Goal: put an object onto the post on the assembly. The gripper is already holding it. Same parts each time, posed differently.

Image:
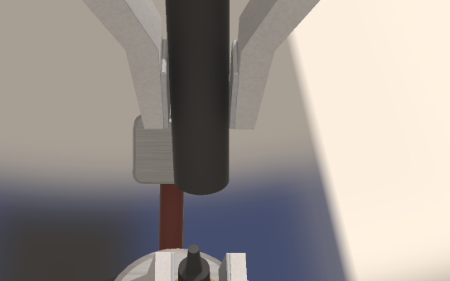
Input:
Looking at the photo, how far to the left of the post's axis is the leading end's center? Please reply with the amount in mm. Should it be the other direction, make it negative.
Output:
-2.3

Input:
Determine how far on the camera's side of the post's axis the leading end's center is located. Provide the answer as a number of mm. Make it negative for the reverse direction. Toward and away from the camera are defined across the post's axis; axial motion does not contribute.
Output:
0.4

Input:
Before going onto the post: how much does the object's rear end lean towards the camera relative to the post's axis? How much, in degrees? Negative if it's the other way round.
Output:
-15

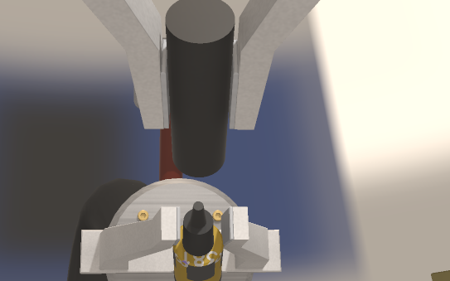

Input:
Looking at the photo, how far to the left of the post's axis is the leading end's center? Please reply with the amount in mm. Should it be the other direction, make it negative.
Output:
0.0

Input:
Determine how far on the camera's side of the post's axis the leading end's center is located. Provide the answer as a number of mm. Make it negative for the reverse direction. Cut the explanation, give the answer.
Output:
0.0

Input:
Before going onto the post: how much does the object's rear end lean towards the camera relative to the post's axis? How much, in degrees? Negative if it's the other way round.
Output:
0

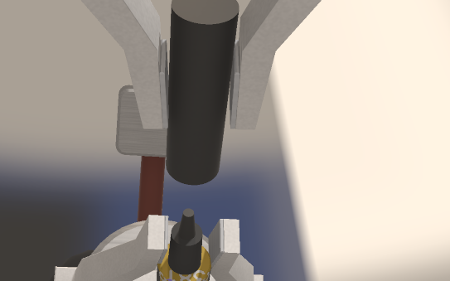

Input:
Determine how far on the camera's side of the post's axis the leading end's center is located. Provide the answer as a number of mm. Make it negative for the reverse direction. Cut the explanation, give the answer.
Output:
0.3

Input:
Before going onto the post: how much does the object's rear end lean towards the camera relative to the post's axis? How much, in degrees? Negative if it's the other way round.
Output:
0

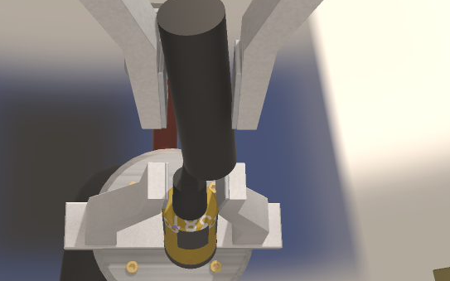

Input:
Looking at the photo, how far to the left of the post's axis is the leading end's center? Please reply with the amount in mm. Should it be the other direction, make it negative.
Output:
-5.4

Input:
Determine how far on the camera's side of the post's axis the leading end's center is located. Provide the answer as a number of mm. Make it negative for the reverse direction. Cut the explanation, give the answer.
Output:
0.7

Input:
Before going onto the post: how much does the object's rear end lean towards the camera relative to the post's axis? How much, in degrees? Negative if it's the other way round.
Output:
-4

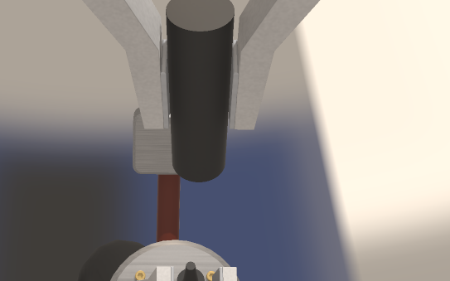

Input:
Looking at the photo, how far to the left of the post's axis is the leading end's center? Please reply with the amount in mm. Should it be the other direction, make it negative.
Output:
-2.3

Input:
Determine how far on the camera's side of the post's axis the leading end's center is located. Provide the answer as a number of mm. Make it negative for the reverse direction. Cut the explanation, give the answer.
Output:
-0.8

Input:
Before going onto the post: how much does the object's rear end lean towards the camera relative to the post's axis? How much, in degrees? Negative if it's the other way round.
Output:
0

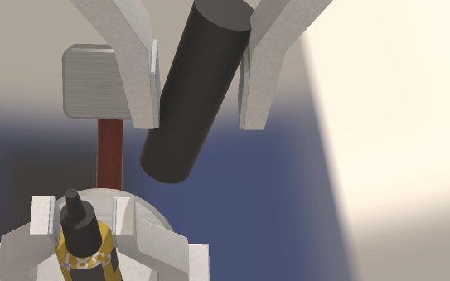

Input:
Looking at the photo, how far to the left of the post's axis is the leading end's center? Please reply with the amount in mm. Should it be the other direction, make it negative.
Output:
-24.5

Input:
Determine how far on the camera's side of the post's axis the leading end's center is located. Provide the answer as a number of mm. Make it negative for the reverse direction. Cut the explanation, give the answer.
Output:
-2.3

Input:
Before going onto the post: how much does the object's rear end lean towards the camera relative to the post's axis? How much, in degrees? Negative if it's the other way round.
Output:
-2

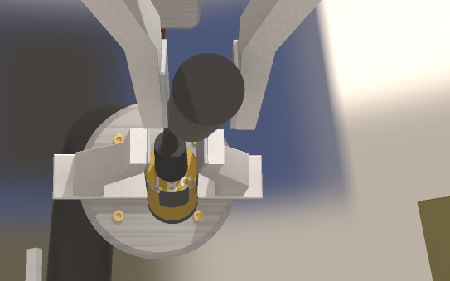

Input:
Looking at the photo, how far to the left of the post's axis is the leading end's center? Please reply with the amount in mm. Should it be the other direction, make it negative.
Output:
-6.1

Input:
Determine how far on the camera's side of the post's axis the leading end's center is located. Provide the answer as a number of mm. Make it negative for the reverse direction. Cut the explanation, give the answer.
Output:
-0.5

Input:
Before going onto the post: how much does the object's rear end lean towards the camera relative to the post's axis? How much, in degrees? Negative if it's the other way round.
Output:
26

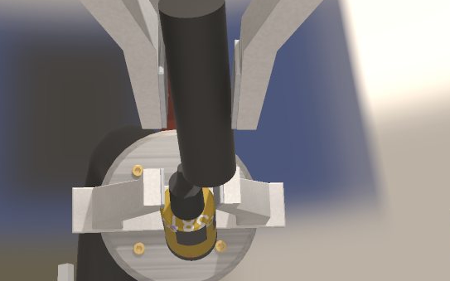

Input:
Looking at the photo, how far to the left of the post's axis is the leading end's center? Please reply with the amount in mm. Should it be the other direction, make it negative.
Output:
-6.7

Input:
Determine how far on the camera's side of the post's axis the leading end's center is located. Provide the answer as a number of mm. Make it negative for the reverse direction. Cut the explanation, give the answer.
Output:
3.6

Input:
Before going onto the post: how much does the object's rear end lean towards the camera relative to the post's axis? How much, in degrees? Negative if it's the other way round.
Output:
-19
